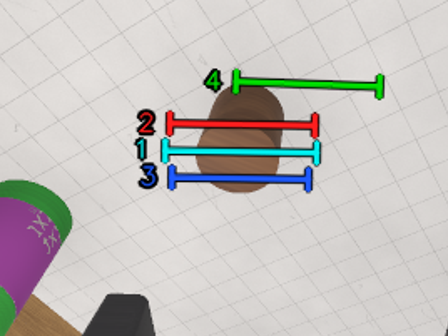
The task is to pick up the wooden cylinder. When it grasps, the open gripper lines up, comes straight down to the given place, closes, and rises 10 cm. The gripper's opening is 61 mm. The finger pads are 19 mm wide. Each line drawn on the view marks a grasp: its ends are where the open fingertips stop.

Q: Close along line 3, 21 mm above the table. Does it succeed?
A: No
